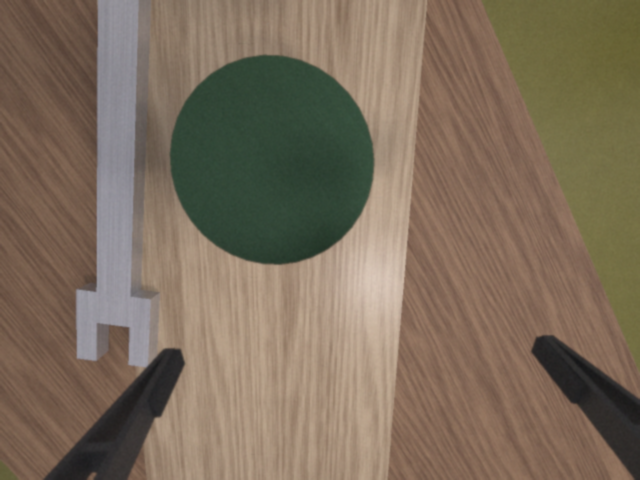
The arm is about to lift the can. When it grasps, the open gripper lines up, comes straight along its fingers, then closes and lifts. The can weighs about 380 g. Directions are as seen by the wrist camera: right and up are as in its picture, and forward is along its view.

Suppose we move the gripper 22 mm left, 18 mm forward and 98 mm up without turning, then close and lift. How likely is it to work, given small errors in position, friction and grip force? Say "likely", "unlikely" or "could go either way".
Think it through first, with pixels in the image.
Open fingertips: [143, 71] and [439, 59]
Their height above the table: 100 mm
Way in: clear.
The fingers overlap it by 11 mm from their tips.
They meet a corner or a slope.
That's too steep for friction to hold.
Answer: unlikely
